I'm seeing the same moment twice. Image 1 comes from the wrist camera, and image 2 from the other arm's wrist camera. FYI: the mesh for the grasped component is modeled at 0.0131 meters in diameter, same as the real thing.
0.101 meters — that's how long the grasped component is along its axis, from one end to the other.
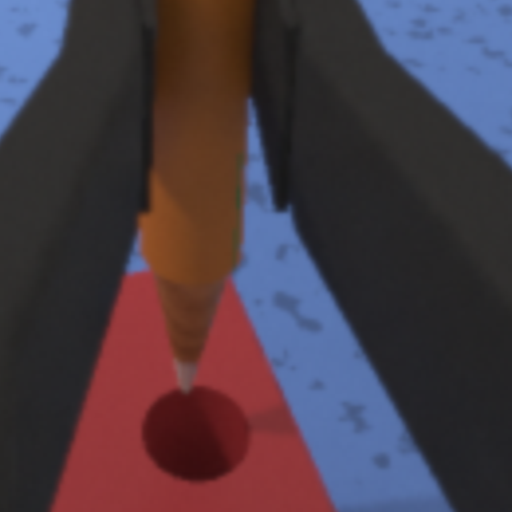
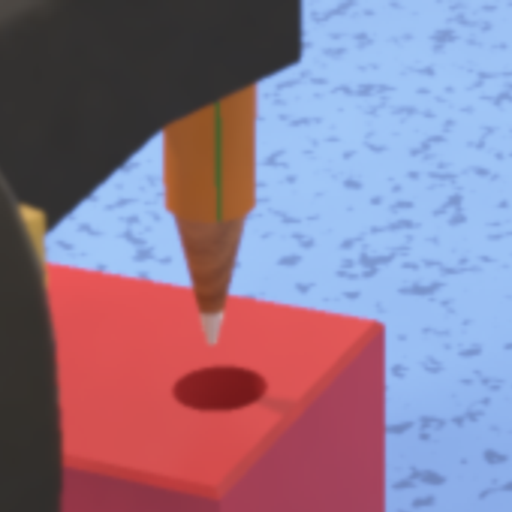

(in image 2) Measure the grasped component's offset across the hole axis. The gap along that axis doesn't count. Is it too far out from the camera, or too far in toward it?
Too far out from the camera, 1.2 mm.

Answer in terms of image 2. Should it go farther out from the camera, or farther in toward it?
Farther in toward the camera, 1.2 mm.

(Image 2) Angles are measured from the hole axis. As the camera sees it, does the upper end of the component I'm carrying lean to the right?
Yes

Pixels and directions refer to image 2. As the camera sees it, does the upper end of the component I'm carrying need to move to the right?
No

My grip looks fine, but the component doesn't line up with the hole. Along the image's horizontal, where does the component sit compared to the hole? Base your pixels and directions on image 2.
To the left of it.

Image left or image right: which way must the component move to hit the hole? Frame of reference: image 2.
Image right
